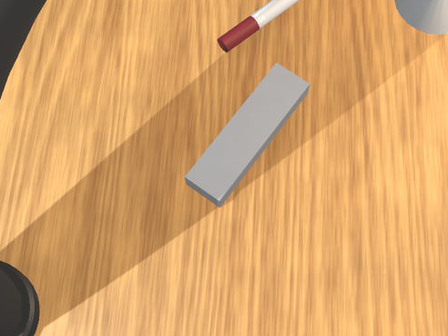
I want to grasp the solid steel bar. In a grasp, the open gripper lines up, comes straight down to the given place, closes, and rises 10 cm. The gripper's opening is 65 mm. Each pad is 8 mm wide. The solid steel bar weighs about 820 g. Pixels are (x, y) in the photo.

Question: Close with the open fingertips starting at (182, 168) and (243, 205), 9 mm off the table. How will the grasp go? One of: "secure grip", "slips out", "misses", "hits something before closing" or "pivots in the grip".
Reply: pivots in the grip
